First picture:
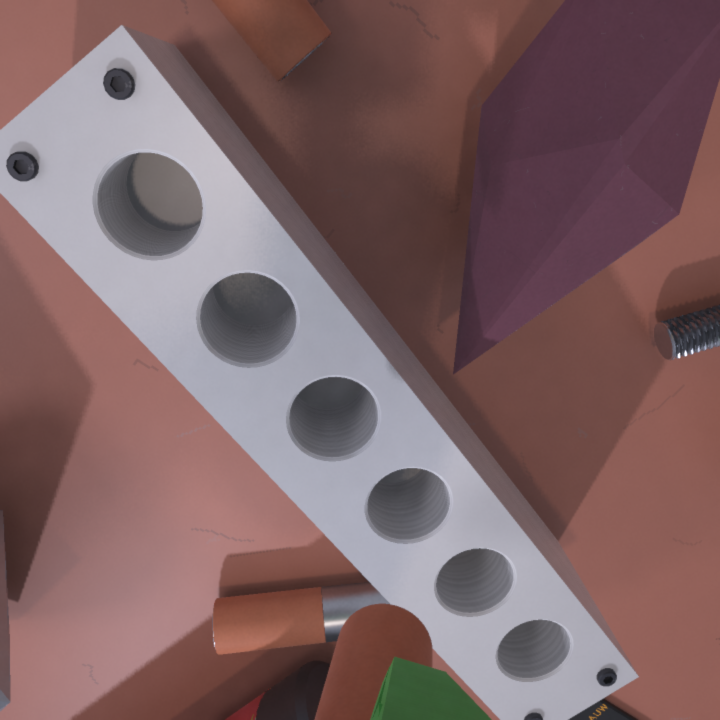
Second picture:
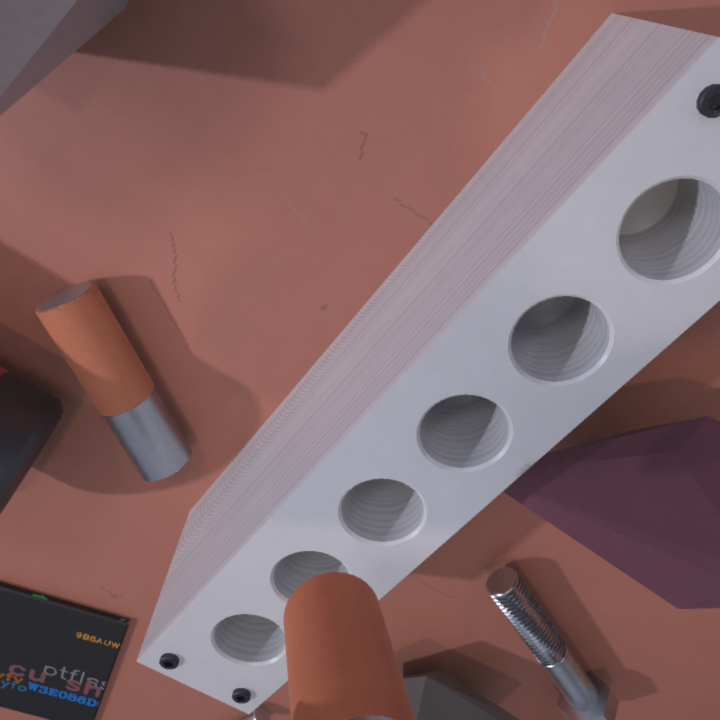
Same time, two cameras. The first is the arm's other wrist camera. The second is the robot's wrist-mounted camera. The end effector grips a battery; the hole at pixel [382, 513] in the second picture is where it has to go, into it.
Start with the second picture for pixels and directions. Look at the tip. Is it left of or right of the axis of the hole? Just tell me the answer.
Left
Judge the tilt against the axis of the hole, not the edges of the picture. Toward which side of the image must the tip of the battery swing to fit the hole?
Right
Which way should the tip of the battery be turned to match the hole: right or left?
Right
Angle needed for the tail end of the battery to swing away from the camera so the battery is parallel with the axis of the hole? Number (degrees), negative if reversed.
16
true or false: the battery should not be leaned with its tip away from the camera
true
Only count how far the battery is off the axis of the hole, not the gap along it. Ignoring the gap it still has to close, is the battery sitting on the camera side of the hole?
Yes
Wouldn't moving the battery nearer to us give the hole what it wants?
No
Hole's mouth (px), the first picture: (409, 506)
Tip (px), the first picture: (385, 647)
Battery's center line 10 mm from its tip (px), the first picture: (379, 686)
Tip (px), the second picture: (331, 614)
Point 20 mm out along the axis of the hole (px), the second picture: (382, 597)
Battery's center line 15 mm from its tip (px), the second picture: (345, 683)
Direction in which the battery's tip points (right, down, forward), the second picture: [-0.15, -0.24, 0.96]
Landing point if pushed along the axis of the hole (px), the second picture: (342, 485)
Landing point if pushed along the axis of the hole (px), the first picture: (365, 533)
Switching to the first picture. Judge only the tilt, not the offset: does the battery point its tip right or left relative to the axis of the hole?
Right
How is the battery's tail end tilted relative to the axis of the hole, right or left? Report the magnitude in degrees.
Left, 9°
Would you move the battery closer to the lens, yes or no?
Yes
